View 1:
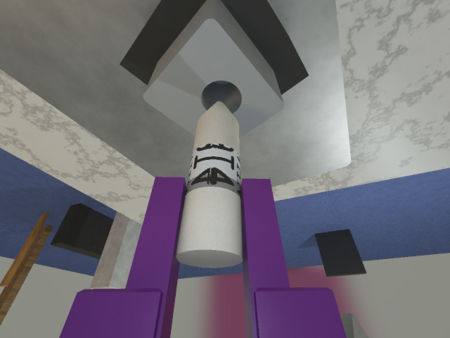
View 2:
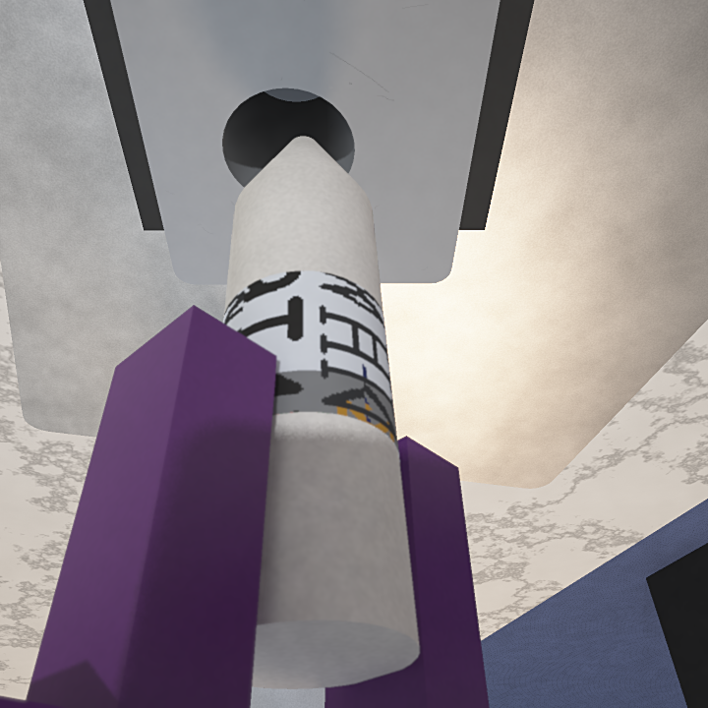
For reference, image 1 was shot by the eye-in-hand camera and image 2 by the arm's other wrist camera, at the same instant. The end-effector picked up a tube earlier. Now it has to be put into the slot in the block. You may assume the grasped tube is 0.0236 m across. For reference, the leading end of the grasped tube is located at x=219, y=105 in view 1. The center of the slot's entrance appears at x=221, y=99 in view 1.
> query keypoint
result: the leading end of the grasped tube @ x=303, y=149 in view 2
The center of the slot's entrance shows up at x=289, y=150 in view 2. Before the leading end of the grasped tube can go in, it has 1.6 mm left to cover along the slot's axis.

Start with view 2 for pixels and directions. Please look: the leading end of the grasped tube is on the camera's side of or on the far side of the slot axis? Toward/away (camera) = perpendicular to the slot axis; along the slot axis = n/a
Camera's side
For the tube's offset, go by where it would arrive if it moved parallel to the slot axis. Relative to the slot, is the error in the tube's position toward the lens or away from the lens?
Toward the lens
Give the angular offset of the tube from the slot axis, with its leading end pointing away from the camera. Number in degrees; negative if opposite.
-1.0
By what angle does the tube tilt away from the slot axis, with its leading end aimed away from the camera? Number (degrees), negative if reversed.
-1.0
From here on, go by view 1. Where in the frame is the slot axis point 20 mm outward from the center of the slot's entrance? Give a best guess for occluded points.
x=221, y=120
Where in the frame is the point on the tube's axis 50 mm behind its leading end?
x=215, y=167
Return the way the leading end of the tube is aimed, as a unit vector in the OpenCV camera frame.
[0.01, -0.78, 0.62]
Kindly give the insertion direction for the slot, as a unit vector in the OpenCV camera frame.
[-0.01, -0.78, 0.62]
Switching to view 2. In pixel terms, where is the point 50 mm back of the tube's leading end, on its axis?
x=304, y=351
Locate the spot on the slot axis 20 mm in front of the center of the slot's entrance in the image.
x=285, y=215
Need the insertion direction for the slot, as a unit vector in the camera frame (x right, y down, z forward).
[-0.03, -0.76, 0.65]
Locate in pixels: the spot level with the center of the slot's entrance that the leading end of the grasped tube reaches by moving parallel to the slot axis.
x=303, y=145
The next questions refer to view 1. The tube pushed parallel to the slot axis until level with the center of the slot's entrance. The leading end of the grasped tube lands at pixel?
x=219, y=103
